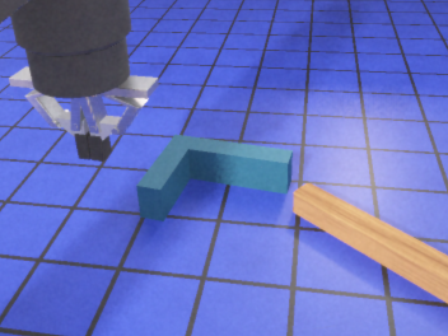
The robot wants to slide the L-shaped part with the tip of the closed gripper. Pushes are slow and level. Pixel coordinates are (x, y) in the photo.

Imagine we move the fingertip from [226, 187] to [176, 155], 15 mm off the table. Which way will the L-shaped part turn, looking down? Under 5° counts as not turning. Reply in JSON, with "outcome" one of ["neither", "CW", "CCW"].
{"outcome": "CW"}
